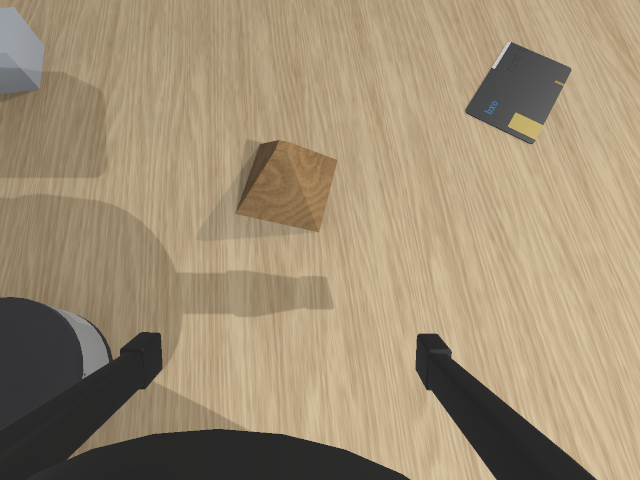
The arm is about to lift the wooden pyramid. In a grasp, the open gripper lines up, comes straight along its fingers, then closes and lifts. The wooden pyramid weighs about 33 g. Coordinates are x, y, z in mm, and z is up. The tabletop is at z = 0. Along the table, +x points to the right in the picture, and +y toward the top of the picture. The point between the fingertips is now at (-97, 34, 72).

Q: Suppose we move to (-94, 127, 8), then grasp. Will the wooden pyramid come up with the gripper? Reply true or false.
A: false

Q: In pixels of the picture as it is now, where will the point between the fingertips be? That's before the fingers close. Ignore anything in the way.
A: (305, 209)

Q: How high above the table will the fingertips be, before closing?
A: 8 mm

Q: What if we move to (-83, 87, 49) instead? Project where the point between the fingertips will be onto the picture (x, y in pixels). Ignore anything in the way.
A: (323, 244)

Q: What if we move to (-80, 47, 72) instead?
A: (333, 316)

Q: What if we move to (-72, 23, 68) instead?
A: (354, 380)

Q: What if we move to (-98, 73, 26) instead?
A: (295, 283)

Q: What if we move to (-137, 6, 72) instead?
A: (174, 429)

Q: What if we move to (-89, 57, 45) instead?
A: (309, 306)

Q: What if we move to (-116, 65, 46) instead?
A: (255, 288)

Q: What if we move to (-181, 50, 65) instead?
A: (90, 311)
